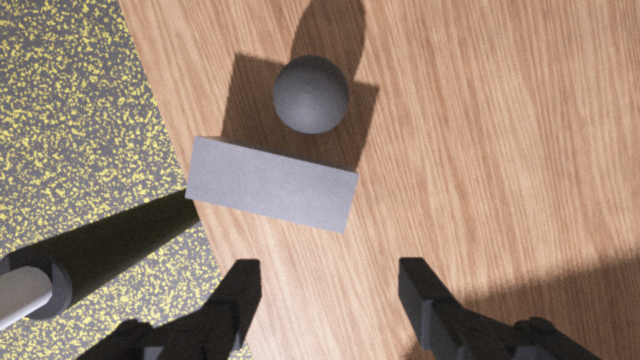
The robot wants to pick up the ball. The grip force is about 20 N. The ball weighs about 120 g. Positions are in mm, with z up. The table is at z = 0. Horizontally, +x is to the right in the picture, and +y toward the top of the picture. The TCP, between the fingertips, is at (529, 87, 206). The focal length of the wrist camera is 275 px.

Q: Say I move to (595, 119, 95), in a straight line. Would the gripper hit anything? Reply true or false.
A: false
